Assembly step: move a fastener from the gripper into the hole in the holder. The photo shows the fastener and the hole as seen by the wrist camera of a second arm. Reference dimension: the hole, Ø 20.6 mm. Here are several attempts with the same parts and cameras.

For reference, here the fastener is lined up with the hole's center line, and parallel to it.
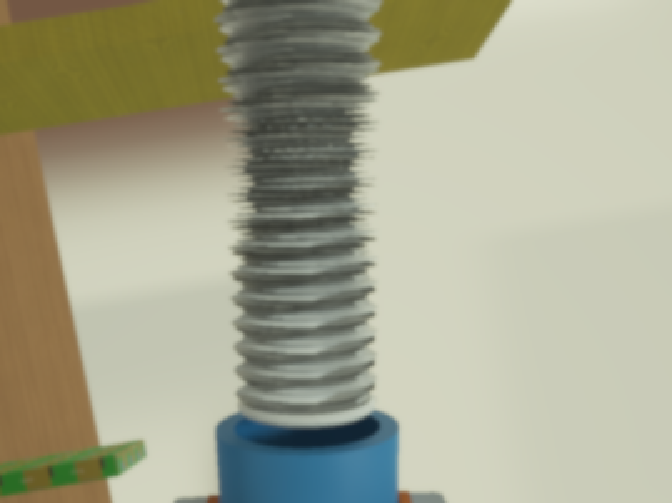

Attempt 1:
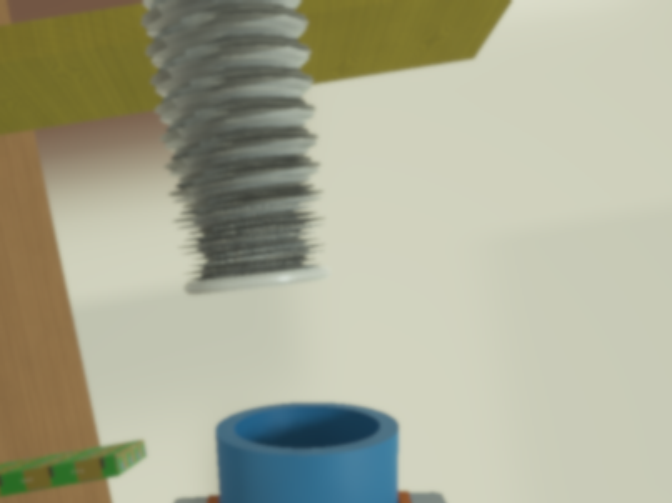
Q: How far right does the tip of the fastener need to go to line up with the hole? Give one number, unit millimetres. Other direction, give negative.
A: 6.0

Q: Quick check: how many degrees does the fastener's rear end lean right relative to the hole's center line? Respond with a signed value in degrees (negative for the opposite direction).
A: -5.0

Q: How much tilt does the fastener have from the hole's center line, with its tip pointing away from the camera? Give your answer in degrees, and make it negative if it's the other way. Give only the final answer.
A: -5.5
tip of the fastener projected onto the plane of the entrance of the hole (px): (264, 429)
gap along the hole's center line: 19.4 mm

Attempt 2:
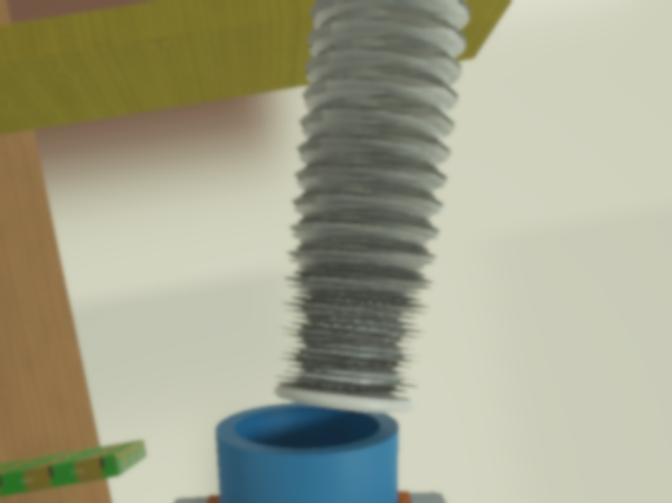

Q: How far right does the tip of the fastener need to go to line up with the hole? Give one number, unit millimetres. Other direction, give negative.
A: -5.1

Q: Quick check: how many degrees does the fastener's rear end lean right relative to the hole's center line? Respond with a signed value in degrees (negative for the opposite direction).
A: 7.3

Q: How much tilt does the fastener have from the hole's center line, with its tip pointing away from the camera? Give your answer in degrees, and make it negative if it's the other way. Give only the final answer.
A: -11.2
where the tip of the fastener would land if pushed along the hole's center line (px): (344, 432)
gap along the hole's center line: 4.0 mm

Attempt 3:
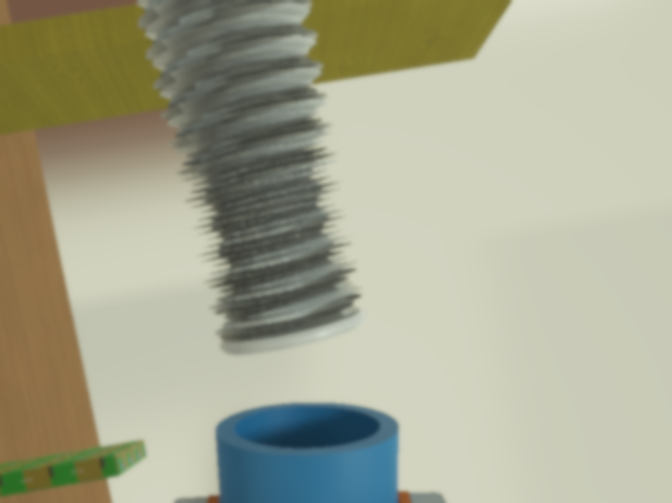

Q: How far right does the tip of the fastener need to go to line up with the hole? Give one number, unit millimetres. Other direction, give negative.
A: 1.4

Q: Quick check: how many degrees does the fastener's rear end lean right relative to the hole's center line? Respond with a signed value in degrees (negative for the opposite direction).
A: -10.7

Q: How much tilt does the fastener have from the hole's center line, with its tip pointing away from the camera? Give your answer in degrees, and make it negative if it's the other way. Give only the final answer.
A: -2.6
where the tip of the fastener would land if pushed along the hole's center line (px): (296, 437)
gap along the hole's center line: 13.5 mm

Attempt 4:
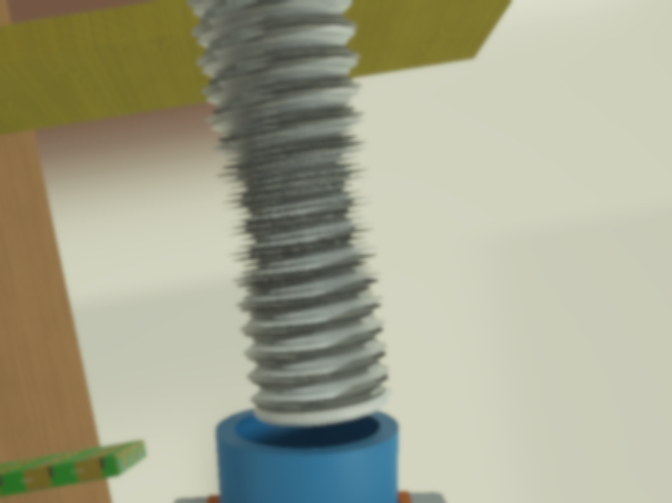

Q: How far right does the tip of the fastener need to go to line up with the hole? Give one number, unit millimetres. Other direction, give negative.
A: -2.2

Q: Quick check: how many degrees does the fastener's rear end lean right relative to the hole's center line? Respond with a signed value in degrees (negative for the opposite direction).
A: -6.3

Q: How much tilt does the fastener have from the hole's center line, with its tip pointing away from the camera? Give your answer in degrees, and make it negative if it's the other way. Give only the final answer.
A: -2.2
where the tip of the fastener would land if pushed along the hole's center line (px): (323, 426)
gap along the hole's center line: 2.7 mm

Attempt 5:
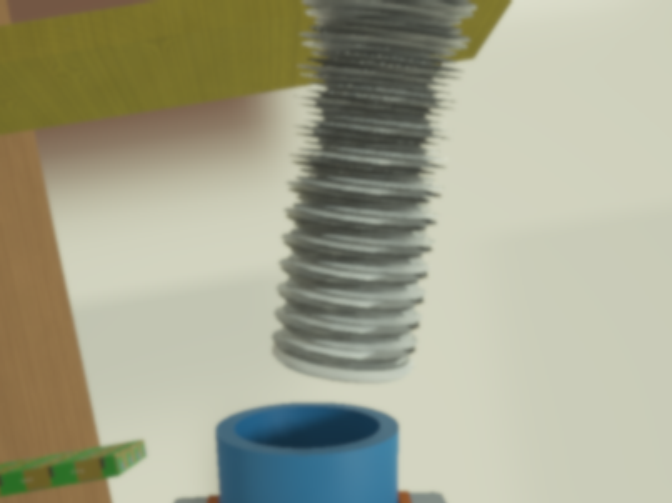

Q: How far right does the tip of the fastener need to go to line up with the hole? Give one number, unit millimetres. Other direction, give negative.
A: -4.9

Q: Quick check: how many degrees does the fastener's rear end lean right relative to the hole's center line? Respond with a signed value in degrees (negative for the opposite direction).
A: 7.6

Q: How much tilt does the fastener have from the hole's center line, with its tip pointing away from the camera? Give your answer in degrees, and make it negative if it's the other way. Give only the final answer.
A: 3.9
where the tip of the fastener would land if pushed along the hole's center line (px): (342, 427)
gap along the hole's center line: 9.2 mm

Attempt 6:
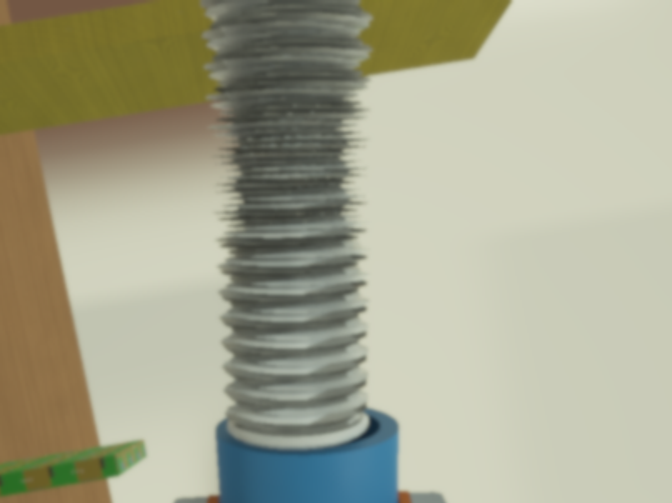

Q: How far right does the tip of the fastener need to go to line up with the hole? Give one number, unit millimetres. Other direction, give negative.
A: 1.3

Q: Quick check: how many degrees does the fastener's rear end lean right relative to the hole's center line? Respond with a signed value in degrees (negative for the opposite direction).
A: 0.0

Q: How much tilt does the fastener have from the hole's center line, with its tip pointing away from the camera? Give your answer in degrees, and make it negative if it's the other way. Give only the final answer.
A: 0.0
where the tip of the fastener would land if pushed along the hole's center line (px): (297, 431)
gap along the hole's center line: 0.5 mm
